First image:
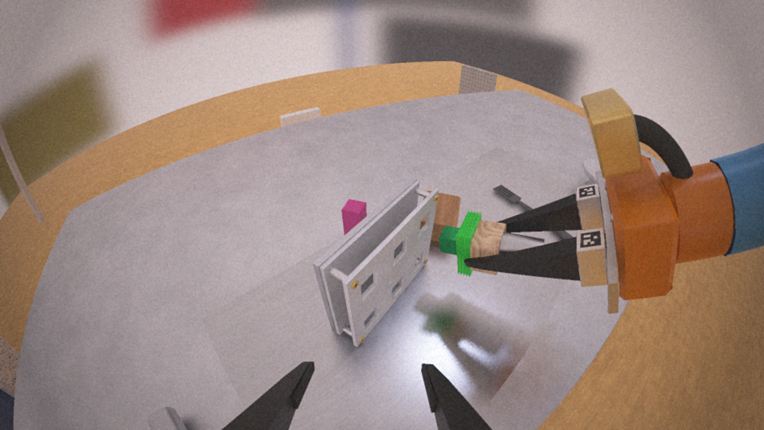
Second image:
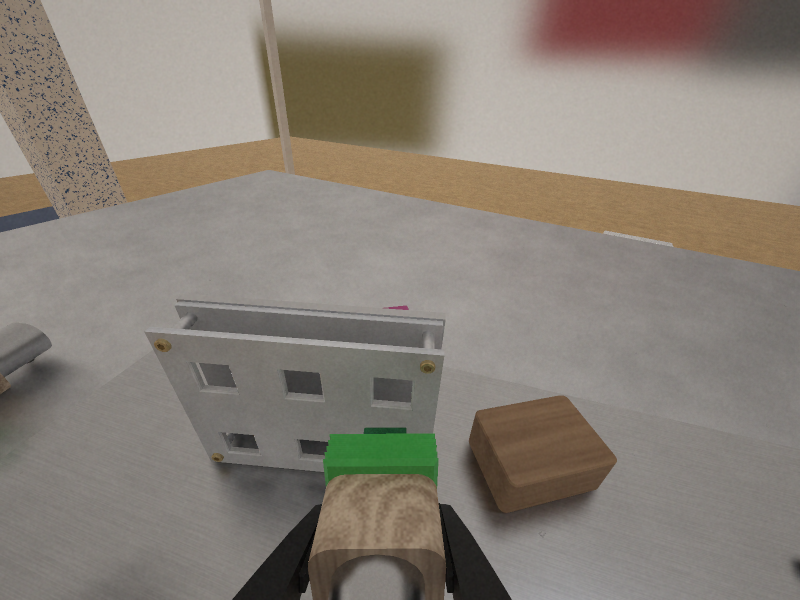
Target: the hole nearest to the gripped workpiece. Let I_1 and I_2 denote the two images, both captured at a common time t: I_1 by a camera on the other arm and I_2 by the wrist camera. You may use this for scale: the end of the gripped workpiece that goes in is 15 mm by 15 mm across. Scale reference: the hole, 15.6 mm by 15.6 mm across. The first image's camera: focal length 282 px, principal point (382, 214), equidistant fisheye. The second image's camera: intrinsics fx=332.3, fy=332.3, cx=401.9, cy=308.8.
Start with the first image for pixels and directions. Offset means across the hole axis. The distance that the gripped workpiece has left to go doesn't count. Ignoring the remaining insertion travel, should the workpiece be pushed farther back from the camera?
No.
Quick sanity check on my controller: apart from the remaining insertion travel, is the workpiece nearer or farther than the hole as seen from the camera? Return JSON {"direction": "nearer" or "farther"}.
{"direction": "farther"}
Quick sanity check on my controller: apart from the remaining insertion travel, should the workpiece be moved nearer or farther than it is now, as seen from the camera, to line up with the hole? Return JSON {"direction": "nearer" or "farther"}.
{"direction": "nearer"}
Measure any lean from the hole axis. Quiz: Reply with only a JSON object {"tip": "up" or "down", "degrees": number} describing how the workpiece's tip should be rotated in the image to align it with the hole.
{"tip": "up", "degrees": 12.6}
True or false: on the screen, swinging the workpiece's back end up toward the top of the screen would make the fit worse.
True
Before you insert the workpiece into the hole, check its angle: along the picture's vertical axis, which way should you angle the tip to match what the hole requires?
Up
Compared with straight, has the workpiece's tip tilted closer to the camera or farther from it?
Farther from the camera.
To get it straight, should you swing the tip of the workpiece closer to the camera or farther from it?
closer
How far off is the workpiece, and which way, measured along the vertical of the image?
5.2 mm toward the bottom
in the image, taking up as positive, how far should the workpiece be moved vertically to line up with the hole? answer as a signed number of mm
+5.2 mm
